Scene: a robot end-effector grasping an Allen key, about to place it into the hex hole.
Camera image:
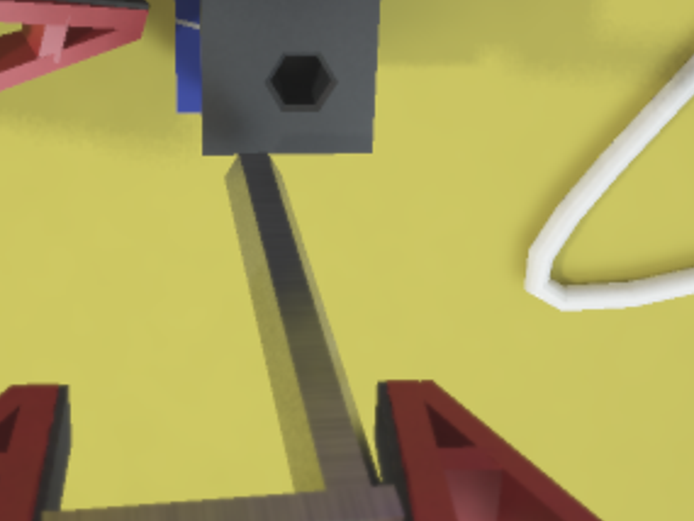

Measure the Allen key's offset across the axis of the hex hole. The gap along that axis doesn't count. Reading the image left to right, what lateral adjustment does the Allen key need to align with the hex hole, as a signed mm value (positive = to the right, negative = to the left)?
+8.9 mm
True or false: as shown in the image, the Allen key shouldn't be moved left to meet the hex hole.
True
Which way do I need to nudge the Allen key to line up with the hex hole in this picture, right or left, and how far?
Right, 8.9 mm
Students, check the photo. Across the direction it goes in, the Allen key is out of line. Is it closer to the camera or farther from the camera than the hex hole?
Farther
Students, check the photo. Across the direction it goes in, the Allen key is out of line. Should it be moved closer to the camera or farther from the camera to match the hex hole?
Closer
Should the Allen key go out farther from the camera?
No
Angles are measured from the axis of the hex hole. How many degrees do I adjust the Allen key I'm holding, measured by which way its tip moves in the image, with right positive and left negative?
4°
